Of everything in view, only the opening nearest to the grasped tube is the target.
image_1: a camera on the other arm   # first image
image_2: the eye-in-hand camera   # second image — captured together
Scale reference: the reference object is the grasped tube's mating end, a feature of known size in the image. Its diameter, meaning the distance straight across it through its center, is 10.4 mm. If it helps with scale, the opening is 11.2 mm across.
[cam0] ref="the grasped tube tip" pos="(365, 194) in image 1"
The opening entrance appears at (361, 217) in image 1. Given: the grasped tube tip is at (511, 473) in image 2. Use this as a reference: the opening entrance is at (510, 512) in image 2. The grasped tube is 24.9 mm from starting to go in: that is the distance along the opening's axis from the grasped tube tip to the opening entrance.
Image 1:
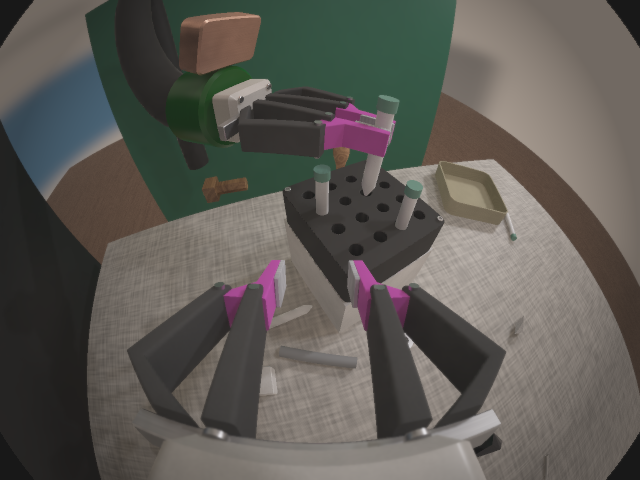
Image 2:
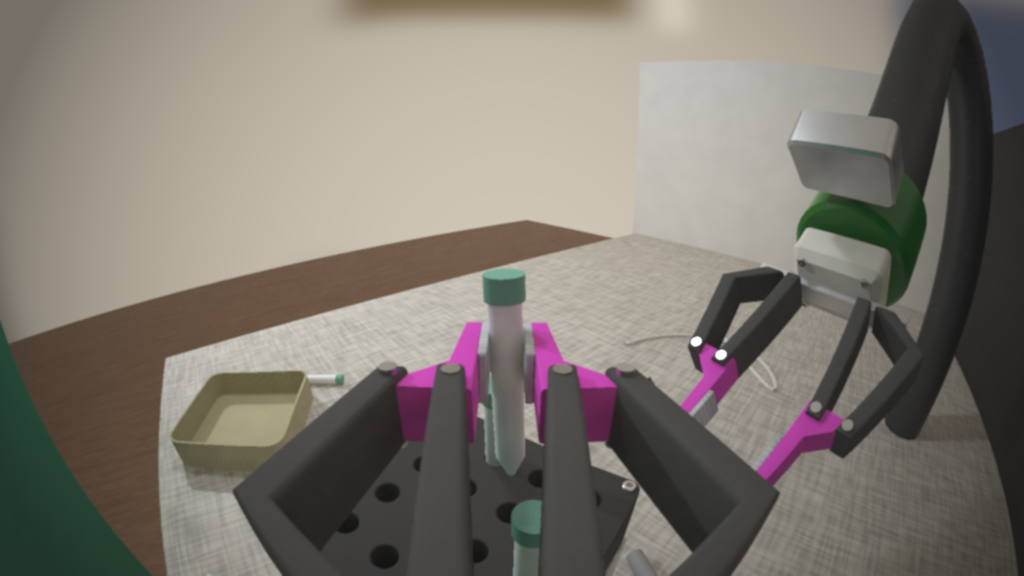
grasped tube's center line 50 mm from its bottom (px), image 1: (380, 135)
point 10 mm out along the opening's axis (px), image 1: (363, 208)
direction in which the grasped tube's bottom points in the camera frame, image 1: [-0.07, 0.63, 0.78]
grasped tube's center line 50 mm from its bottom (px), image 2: (506, 354)
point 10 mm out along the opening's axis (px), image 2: (510, 497)
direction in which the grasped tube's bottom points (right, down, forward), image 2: [0.03, 0.96, 0.28]
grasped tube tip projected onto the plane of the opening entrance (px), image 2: (510, 512)
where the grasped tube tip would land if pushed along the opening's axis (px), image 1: (361, 217)

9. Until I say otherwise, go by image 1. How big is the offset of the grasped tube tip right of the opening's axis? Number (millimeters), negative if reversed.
0.0

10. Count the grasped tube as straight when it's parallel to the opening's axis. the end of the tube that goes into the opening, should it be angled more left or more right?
right

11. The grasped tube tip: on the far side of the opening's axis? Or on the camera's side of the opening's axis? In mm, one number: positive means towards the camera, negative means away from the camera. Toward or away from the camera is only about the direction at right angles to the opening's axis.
0.2

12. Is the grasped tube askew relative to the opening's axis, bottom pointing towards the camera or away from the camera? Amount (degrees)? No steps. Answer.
towards, 1°

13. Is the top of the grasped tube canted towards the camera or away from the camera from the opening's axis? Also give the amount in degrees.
away, 1°

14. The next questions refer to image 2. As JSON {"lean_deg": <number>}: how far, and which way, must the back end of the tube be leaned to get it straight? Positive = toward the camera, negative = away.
{"lean_deg": 4}

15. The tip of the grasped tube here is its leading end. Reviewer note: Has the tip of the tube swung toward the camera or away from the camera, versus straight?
The tip has swung 4° toward the camera.
